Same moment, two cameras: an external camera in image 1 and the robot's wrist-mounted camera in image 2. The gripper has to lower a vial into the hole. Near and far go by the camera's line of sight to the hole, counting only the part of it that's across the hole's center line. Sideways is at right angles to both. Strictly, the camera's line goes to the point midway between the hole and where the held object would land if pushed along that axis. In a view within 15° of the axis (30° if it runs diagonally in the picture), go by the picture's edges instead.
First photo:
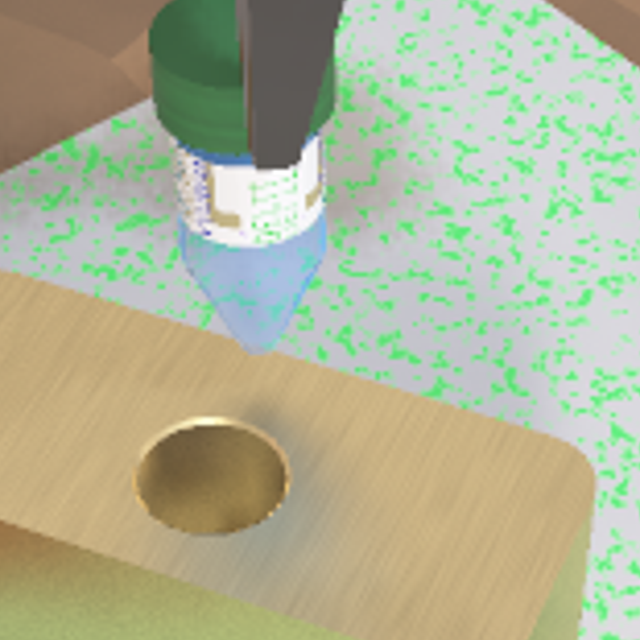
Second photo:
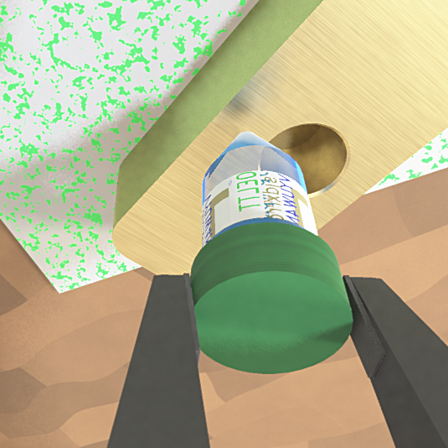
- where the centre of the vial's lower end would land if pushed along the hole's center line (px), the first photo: [259, 381]
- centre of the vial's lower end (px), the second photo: [246, 141]
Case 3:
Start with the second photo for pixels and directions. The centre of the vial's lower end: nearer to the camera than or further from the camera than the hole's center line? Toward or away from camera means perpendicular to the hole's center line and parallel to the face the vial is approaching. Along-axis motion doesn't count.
nearer
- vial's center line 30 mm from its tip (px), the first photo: [250, 198]
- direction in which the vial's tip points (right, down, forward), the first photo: [0.04, 0.73, 0.69]
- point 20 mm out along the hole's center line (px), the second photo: [319, 206]
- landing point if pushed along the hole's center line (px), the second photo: [242, 124]
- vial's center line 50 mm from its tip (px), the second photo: [263, 281]
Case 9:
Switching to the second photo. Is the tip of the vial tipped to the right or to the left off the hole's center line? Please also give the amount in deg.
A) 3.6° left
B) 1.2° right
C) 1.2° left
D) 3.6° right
D
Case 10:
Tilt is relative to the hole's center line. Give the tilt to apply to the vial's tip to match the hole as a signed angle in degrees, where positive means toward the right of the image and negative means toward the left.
-3.6°
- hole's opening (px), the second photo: [303, 163]
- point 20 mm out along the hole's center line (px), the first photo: [208, 386]
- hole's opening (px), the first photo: [211, 475]
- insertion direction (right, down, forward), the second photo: [0.06, -0.63, 0.77]
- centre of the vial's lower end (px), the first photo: [258, 343]
